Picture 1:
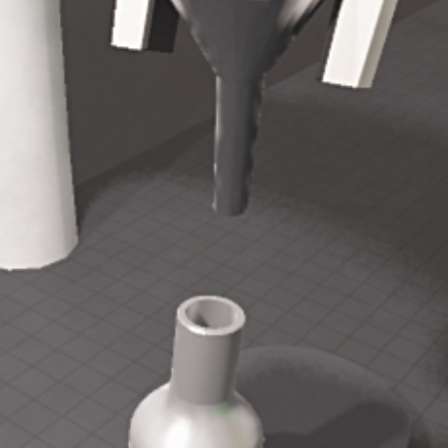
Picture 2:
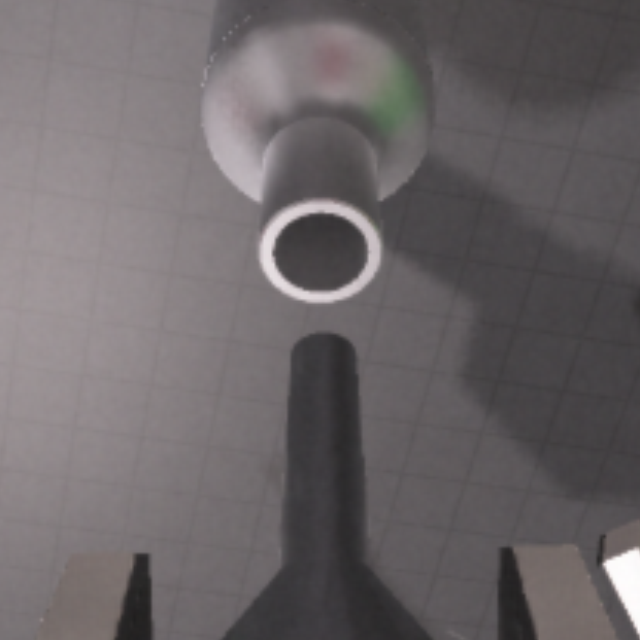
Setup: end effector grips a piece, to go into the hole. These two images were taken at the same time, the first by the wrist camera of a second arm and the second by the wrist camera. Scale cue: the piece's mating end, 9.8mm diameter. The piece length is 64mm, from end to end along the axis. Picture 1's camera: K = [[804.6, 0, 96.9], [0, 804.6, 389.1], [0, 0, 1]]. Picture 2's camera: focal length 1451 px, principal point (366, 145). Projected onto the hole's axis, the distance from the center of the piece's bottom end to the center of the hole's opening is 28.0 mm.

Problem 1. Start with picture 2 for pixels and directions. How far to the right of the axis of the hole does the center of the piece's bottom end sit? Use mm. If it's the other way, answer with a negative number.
0.2

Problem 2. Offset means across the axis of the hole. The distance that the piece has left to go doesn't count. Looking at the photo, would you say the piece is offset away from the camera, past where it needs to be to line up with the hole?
No

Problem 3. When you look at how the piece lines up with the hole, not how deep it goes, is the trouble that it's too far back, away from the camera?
No

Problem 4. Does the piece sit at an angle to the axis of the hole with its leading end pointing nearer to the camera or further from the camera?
Nearer

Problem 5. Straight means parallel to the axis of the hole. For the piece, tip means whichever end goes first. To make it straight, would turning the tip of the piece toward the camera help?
No
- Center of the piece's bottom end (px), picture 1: (230, 206)
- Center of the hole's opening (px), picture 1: (211, 313)
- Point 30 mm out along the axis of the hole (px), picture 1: (224, 205)
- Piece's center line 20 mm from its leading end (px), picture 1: (236, 128)
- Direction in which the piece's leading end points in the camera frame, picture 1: [0.05, 0.69, 0.72]
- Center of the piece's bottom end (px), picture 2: (323, 356)
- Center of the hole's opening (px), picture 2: (320, 253)
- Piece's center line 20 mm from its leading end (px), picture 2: (324, 487)
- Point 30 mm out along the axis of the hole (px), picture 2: (322, 392)
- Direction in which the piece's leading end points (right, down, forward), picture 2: [-0.03, -0.60, 0.80]
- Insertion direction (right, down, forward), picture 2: [-0.03, -0.49, 0.87]
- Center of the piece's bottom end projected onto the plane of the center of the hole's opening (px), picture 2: (321, 229)
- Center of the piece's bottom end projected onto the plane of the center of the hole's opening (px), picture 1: (217, 306)
